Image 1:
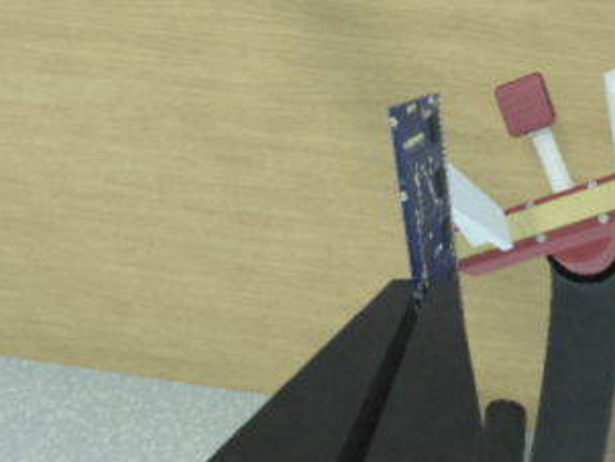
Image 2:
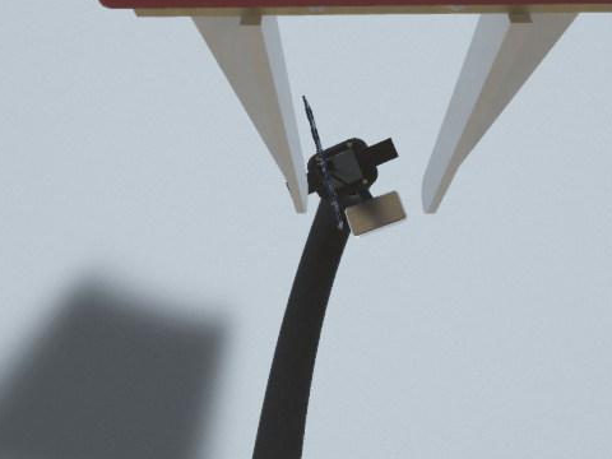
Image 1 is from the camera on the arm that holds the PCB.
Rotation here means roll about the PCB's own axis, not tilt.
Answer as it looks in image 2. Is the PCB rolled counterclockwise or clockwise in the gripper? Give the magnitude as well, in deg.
clockwise, 7°
